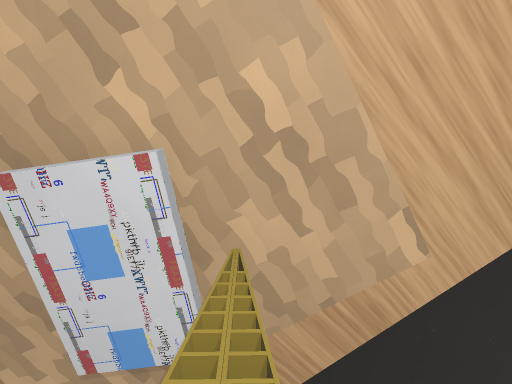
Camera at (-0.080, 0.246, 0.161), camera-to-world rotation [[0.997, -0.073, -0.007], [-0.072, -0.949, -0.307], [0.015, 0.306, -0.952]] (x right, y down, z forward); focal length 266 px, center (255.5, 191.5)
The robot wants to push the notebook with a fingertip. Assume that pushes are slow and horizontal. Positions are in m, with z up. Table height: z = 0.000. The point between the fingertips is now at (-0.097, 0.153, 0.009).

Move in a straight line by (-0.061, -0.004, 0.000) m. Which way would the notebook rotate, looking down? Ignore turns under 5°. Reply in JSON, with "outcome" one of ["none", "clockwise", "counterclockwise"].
{"outcome": "none"}

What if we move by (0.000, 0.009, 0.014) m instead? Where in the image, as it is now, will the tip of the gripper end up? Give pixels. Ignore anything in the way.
(233, 257)

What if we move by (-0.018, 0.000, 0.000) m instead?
(209, 260)

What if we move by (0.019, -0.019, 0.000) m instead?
(267, 280)

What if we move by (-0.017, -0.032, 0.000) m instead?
(216, 300)
